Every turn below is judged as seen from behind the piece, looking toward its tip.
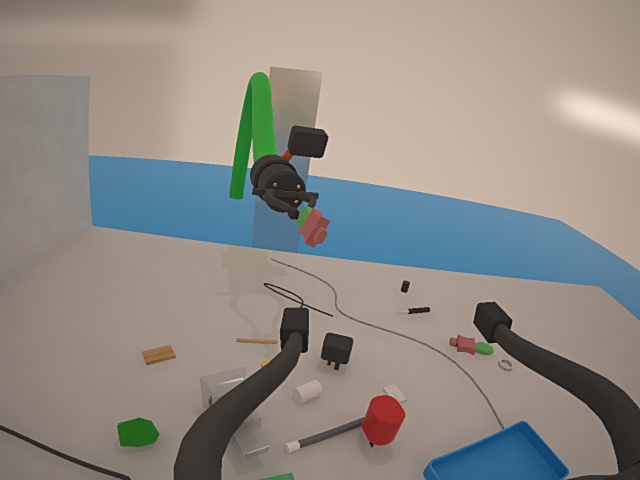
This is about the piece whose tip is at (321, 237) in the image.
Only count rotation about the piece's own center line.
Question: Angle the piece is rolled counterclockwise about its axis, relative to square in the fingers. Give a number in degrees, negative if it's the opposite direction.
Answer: +23
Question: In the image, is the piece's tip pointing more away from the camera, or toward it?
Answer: toward
